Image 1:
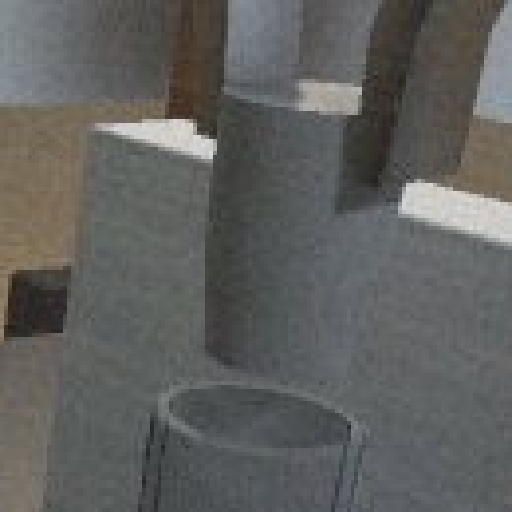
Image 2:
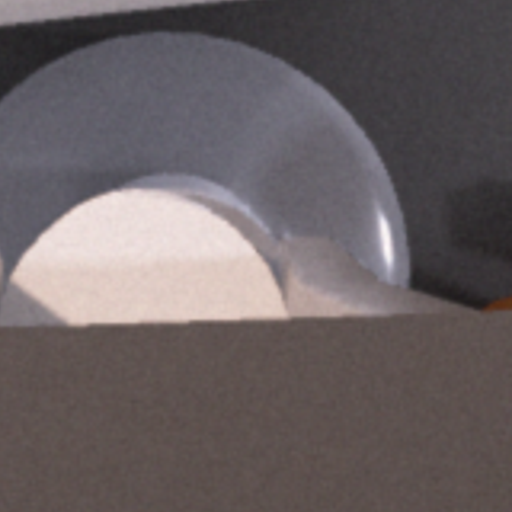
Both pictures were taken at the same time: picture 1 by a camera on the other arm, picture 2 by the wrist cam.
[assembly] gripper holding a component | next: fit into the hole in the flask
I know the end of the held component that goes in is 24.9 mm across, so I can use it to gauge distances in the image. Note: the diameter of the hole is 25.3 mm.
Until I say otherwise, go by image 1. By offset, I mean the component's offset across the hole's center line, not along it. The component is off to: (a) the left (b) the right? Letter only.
b

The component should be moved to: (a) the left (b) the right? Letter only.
a

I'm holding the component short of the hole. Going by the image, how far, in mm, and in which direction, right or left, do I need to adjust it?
0.7 mm, left

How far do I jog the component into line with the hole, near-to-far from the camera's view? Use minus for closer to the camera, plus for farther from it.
-6.7 mm

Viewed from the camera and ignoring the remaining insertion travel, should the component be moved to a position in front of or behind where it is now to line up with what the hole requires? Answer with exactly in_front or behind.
in_front

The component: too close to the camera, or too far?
Too far
